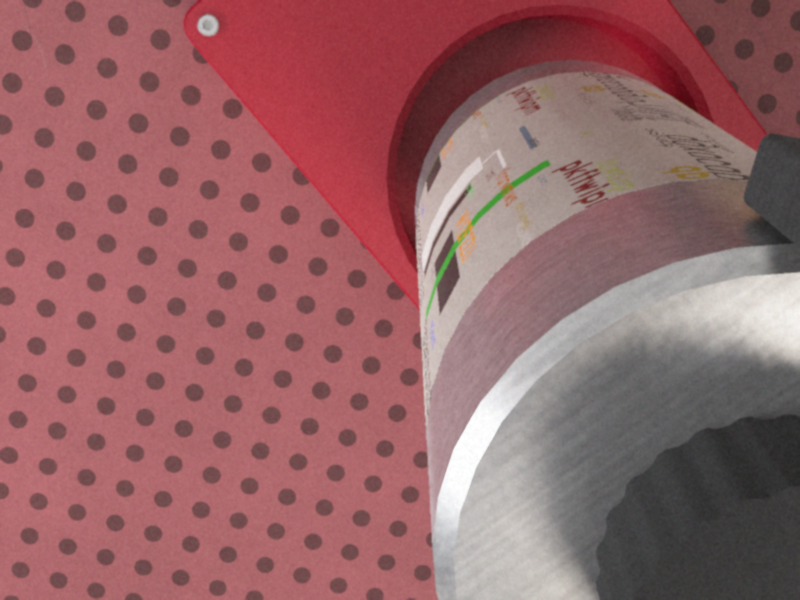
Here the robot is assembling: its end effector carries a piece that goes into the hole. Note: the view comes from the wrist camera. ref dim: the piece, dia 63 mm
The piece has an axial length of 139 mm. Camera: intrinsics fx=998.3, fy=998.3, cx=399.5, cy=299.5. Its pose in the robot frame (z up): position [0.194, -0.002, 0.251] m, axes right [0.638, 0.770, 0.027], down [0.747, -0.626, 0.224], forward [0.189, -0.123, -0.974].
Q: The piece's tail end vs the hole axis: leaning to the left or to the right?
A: left

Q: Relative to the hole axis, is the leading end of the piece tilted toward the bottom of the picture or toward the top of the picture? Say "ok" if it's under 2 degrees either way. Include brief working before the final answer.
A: Leading end at (560, 207)
50 mm back along its center line: (605, 286)
If it were straight, that would be at (615, 247)
The difference has a component of 40.0 px toward the bottom of the picture
At about 5.85 px/mm, that's 40.0 / 5.85 = 6.8 mm
Its tail end leans asin(6.8 / 50) = 8° that way, so its leading end points toward the top of the picture
So: up

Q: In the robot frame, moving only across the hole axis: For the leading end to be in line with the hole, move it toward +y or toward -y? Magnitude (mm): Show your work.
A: Move to the right ≈ 1.0 mm, along [0.64, 0.77, 0.00]
Move toward the bottom of the picture ≈ -4.6 mm, along [0.77, -0.64, 0.00]
y: 1.0 × 0.77 + -4.6 × -0.64 = 3.7 mm
So: +y, 3.7 mm

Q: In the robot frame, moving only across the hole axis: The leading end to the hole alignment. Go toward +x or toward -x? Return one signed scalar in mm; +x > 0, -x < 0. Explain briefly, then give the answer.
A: Move to the right ≈ 1.0 mm, along [0.64, 0.77, 0.00]
Move toward the bottom of the picture ≈ -4.6 mm, along [0.77, -0.64, 0.00]
x: 1.0 × 0.64 + -4.6 × 0.77 = -2.9 mm
So: -2.9

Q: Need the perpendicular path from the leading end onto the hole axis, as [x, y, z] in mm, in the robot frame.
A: [-2.9, 3.7, 0.0]

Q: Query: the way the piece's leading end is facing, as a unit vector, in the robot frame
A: [-0.09, 0.11, -0.99]

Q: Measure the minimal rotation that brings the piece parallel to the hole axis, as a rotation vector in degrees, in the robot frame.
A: [-6, -5, 0]

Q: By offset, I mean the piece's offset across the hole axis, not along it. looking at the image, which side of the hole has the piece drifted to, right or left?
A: left

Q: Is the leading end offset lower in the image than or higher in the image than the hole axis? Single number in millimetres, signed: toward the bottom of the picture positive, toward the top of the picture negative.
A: 4.6

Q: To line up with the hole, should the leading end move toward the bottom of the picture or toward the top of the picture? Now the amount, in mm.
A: up, 4.6 mm
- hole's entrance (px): (553, 178)
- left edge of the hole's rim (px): (395, 178)
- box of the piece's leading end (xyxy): [424, 69, 697, 332]
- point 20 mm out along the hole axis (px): (570, 188)
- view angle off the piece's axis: 18 degrees
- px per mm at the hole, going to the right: 4.3
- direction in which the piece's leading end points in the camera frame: [0.00, -0.36, 0.93]

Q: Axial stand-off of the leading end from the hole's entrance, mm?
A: Hard to tell from nearly end-on: probably 8 to 33 mm. A look from the side would help.
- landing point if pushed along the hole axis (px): (548, 198)
